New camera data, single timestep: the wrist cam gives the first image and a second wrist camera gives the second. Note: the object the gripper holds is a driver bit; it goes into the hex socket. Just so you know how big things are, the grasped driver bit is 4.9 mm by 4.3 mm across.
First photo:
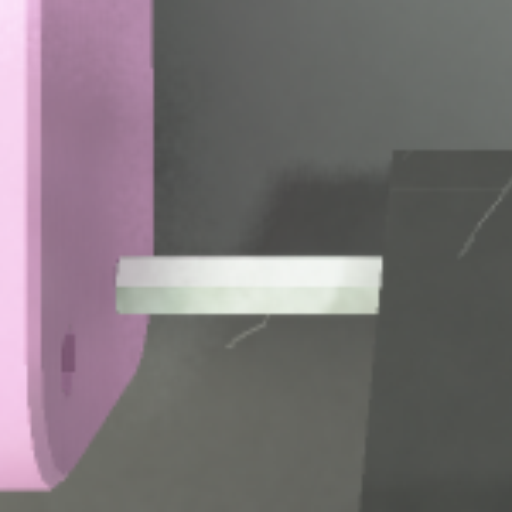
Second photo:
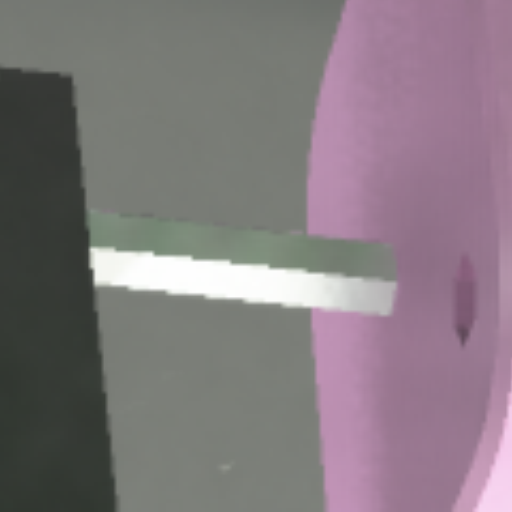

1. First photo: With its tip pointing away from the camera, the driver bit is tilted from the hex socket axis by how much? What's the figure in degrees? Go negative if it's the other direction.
0
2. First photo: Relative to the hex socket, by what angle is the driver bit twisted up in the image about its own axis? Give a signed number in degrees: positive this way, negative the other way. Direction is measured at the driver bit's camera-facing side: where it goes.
-21
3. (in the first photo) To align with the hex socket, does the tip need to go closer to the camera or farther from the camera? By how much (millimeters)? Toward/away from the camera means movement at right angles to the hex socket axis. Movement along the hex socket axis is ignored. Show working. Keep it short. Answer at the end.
The first photo: tip at [117, 284], hex socket at [68, 360]
The second photo: tip at [392, 279], hex socket at [464, 299]
Let g be the gap along the axis, d the offset away from the first photo's camera, and s the offset downward in the first photo
s ≈ -5.6 mm
In the first photo it looks 3.5 mm out along the axis: 0.98 g + 0.2 d = 3.5
In the second photo it looks -0.7 mm across the axis (down is positive): -0.92 d - 0.38 s = -0.7
Solving: g = 2.9 mm, d = 3.1 mm
Final answer: 3.1 mm closer
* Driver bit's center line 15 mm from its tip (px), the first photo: [307, 284]
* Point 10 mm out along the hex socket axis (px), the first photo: [198, 358]
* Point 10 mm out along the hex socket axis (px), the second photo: [302, 282]
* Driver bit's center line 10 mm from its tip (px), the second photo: [237, 262]
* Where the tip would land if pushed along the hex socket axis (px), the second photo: [439, 284]
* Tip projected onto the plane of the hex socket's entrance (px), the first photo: [79, 285]
